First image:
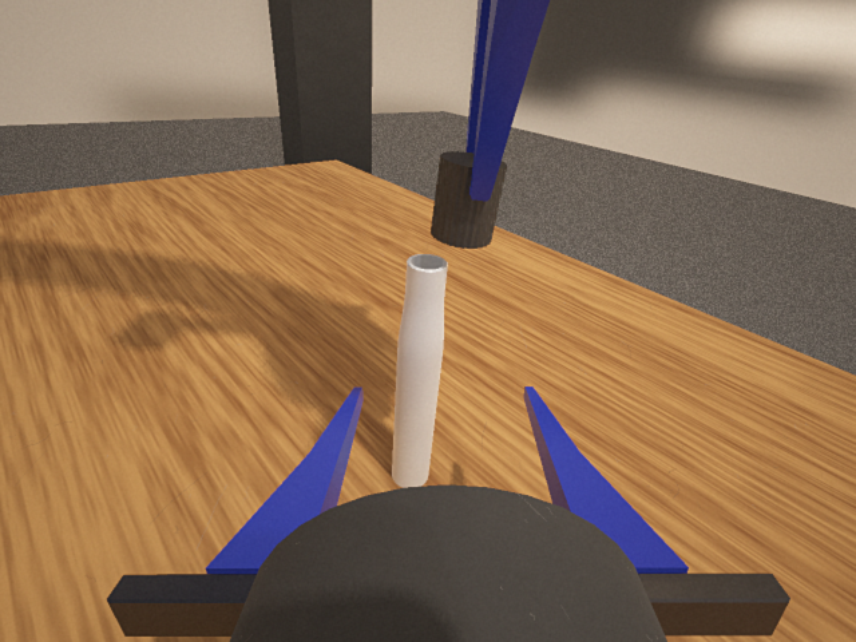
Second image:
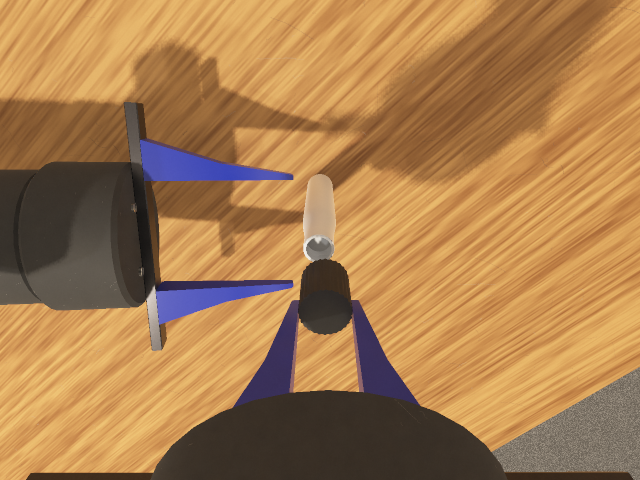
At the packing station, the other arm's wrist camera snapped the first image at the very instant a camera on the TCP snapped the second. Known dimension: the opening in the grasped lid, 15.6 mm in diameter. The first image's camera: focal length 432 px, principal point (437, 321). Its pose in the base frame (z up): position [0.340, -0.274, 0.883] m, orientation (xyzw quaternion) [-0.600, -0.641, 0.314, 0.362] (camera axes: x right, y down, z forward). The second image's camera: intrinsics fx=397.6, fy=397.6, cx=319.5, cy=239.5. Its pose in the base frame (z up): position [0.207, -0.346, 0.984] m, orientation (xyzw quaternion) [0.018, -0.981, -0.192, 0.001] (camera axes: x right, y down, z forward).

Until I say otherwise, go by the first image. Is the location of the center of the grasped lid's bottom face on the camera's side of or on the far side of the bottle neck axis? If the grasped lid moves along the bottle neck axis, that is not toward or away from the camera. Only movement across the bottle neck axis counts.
Far side

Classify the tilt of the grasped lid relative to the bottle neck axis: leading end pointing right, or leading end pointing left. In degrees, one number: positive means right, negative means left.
-2.5

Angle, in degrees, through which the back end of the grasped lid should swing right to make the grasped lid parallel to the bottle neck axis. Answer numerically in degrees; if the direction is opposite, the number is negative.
-2.5

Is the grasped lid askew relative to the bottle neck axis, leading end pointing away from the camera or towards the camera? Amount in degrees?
Towards, 0.2 degrees
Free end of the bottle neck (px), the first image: (427, 262)
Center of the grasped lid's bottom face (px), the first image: (460, 236)
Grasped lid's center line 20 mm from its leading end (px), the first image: (471, 175)
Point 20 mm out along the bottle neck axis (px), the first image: (432, 204)
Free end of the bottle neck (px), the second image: (318, 249)
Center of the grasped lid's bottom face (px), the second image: (324, 279)
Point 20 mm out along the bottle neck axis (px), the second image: (318, 269)
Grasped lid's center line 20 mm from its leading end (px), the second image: (325, 305)
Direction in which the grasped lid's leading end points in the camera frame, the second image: [0.00, -0.42, 0.91]
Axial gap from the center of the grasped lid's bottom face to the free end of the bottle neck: 9.1 mm
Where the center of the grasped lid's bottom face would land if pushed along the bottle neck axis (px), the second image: (324, 270)
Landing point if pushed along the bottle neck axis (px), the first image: (457, 260)
